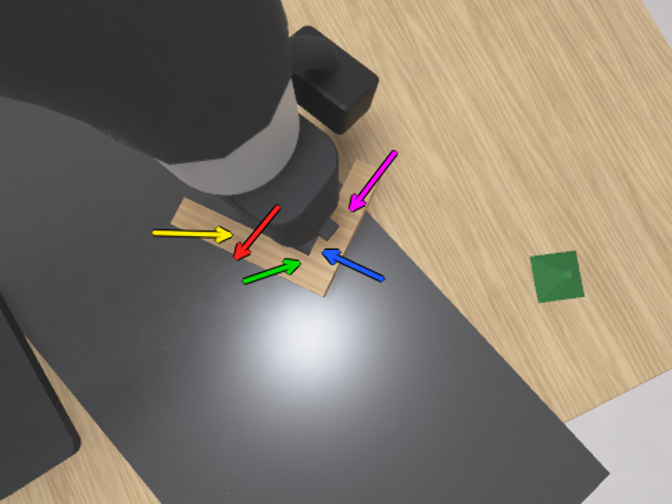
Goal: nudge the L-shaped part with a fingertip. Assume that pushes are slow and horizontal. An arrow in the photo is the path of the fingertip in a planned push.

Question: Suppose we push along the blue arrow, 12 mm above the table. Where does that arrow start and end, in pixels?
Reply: From [381, 279] to [325, 252]

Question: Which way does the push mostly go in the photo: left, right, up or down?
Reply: left

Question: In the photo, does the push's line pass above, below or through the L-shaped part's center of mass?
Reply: Through it

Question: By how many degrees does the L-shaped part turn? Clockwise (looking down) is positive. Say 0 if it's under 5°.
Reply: 0
